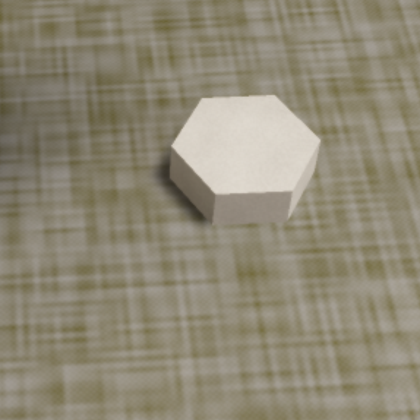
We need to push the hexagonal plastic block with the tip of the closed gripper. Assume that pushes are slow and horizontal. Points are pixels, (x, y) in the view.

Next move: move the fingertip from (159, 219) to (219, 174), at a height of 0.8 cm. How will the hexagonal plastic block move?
It slides along with almost no turn.
